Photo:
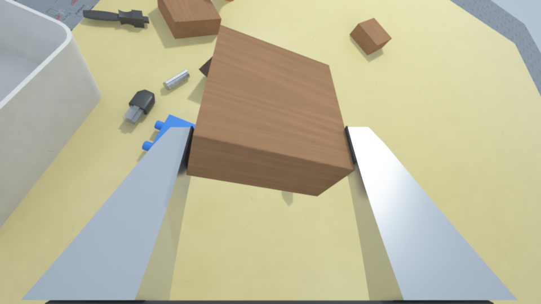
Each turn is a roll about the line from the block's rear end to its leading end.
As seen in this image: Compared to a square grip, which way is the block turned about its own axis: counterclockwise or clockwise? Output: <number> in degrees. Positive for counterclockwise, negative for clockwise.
-21
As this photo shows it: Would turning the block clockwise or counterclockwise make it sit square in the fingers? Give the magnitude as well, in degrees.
counterclockwise, 21 deg
